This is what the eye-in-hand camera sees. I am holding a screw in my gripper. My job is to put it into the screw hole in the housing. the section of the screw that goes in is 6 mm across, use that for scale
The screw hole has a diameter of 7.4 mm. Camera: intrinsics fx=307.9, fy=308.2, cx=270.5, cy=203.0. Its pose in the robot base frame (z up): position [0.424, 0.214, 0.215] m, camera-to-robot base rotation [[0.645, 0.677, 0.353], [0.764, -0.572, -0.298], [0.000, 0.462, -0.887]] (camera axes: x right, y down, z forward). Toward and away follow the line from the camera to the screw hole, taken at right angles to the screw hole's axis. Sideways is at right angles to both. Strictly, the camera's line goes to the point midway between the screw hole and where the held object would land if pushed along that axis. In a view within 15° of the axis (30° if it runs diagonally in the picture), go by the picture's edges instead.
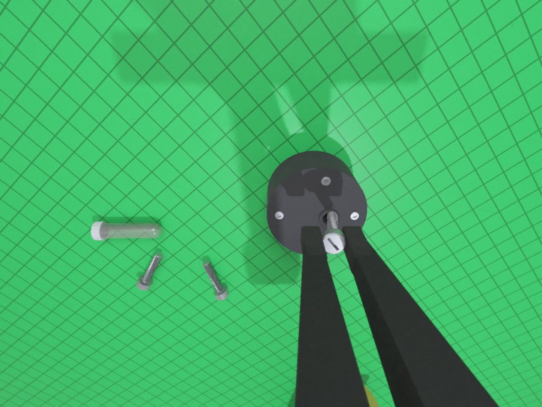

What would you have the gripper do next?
Swing the screw's back end 6° right and 10° away from the camera, pivoting on its tip. Move the screw 2.0 mm left and 5.1 mm away from the camera. Then slide it straight in.
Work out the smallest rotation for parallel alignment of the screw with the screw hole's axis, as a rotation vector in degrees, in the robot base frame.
[-3, 12, 0]
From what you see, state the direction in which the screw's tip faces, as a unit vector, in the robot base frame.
[0.20, 0.05, -0.98]
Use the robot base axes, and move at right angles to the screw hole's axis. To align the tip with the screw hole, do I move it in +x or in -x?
+x
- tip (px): [332, 216]
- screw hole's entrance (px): [329, 218]
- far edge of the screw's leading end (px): [333, 220]
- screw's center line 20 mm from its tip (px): [332, 230]
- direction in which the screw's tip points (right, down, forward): [0.17, -0.34, 0.92]
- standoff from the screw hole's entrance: 6.1 mm
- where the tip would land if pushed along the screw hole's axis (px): [330, 211]
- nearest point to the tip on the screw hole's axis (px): [331, 224]
